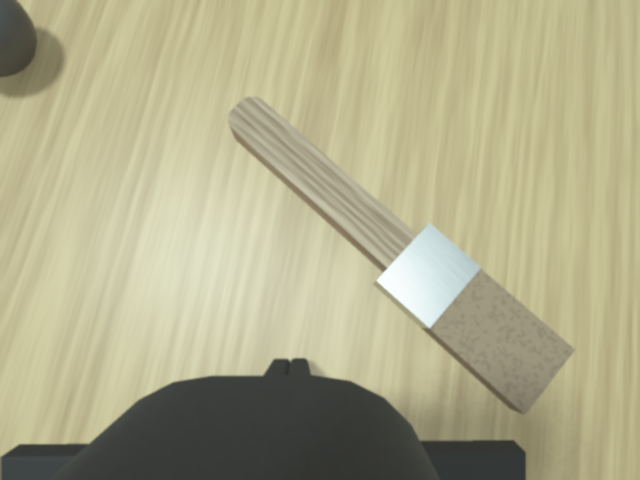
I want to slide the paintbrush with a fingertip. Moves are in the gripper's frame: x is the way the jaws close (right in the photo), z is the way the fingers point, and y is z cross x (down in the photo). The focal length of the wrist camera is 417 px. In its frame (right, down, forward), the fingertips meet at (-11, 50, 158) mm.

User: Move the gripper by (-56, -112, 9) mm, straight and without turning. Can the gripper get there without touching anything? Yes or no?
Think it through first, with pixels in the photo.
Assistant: Path of the gripper's tip: (290, 371) to (150, 86)
Height above the table: 6 mm to 20 mm
Nothing is in the way.
Answer: Yes

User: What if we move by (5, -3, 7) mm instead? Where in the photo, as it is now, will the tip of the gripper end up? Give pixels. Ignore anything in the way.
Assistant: (304, 358)

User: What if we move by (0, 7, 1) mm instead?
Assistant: (290, 388)
